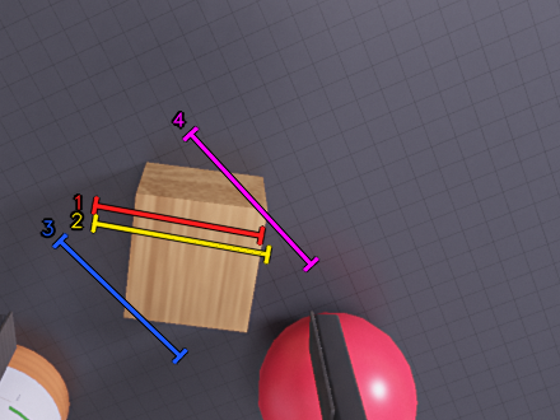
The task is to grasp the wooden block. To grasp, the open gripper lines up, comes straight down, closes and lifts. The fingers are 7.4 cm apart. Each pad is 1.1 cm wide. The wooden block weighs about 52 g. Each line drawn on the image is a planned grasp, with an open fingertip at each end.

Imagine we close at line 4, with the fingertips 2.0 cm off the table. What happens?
It slips out as the fingers close.
